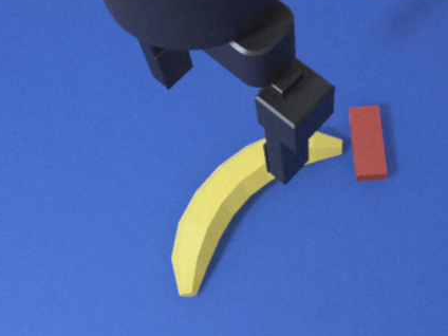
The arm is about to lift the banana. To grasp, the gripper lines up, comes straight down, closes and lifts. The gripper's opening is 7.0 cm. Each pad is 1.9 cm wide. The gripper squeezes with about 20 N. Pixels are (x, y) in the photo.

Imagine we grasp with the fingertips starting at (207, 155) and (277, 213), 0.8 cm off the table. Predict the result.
It's held firmly, and lifts cleanly.
